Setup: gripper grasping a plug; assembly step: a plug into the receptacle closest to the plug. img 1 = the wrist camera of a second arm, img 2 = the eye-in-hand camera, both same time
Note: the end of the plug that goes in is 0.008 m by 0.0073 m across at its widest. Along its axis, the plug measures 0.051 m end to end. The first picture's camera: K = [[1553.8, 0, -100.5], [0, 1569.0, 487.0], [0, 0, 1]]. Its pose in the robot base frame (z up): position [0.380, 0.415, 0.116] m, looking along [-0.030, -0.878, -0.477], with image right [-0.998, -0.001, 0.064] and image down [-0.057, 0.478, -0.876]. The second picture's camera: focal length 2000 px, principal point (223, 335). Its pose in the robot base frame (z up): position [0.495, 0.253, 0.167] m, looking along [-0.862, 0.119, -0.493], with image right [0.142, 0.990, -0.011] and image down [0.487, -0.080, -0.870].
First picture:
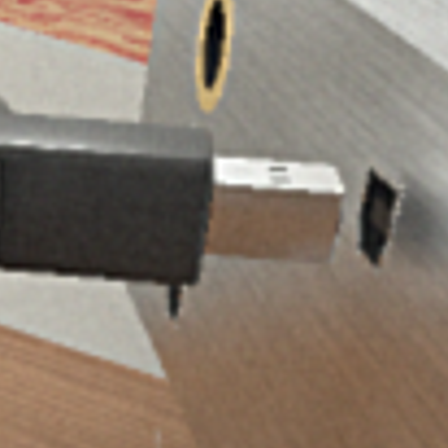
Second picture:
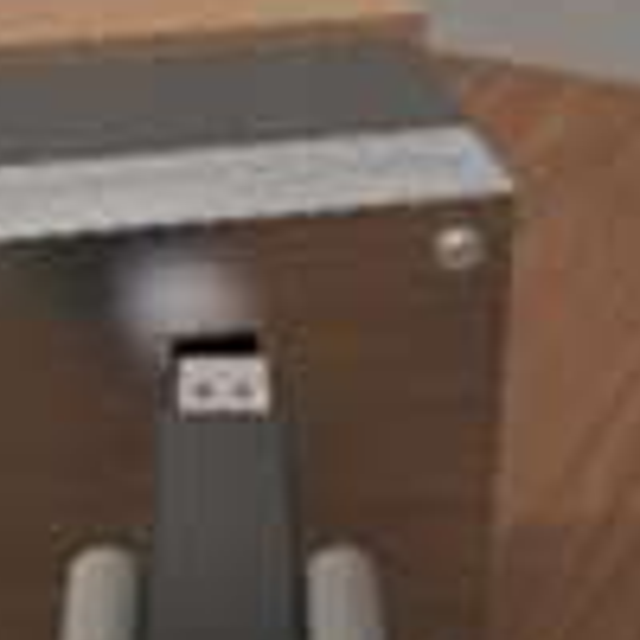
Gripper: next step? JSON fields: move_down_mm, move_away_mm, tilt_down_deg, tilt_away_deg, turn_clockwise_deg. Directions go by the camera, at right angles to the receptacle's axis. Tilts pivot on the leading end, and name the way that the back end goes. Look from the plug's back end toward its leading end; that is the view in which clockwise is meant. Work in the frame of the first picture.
{"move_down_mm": -0.1, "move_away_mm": 0.0, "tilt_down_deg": 2, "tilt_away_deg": -11, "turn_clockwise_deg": 0}
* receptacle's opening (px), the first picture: (375, 218)
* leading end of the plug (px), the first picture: (334, 217)
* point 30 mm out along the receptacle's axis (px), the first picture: (59, 203)
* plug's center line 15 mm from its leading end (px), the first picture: (173, 204)
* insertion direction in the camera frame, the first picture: [1.00, 0.04, 0.07]
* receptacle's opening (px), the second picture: (215, 369)
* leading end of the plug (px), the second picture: (223, 391)
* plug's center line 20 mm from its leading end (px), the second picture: (223, 518)
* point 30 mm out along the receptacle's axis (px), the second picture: (281, 551)
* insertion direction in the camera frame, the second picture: [-0.18, -0.48, 0.86]
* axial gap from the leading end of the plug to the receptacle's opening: 3.9 mm
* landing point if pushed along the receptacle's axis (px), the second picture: (215, 370)
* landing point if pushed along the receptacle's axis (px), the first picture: (375, 219)
